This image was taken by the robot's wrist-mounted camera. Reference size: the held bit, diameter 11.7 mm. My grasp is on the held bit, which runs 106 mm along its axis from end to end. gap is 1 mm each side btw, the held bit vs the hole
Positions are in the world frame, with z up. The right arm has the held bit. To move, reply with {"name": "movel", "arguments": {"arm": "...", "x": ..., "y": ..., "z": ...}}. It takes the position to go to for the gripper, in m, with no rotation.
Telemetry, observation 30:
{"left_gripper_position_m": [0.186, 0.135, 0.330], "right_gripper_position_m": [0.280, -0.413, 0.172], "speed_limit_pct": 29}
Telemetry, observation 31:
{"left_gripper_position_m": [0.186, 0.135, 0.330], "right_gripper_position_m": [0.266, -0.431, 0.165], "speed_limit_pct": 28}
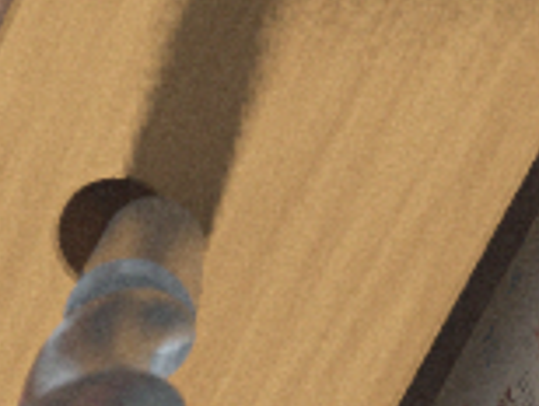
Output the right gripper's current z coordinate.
0.165
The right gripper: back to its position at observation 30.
{"name": "movel", "arguments": {"arm": "right", "x": 0.280, "y": -0.413, "z": 0.172}}
